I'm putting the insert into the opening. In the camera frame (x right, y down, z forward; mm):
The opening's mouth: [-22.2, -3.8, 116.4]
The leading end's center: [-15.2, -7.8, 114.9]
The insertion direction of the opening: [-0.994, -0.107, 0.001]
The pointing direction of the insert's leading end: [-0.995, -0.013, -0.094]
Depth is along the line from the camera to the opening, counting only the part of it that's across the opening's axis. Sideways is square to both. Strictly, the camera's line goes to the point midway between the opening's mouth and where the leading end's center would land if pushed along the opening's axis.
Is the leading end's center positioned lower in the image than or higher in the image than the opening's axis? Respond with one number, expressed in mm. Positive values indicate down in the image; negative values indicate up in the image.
-5
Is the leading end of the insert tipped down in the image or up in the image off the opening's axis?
Down
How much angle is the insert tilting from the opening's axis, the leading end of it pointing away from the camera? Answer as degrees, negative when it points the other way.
-6
